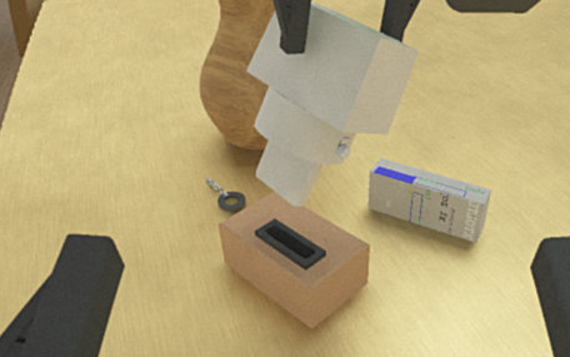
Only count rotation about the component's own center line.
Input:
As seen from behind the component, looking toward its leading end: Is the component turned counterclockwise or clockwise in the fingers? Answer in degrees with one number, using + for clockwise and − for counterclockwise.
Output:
-21
